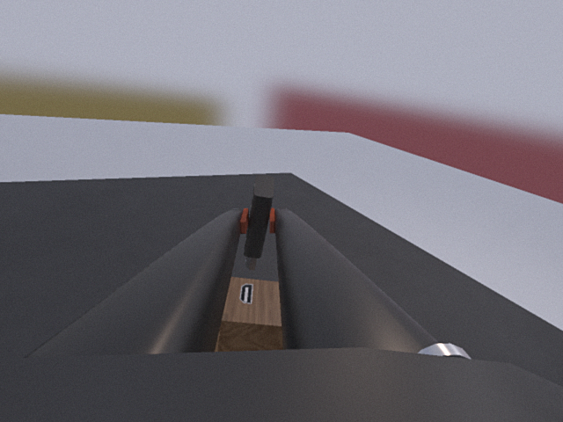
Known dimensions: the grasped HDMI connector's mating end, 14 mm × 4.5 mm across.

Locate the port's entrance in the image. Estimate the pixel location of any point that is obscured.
(246, 293)
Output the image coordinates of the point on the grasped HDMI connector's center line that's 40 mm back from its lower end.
(264, 187)
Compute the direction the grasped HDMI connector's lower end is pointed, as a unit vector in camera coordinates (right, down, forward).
[-0.18, 0.81, 0.55]
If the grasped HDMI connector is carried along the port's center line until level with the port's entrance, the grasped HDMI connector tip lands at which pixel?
(246, 293)
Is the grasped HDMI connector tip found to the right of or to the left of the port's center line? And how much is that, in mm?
0.0 mm
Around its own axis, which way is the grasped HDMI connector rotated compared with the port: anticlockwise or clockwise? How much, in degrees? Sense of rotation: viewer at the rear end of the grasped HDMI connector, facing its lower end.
0.0 degrees
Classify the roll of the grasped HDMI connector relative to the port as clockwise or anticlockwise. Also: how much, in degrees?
0.0 degrees
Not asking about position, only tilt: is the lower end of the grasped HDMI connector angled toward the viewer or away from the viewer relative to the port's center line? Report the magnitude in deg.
Away, 10.8 degrees
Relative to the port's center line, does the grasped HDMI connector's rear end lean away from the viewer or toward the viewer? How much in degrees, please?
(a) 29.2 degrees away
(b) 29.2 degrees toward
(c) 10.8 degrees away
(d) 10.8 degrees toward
d
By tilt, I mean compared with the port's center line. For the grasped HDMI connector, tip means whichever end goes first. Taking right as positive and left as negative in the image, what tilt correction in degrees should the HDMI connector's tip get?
2.0°
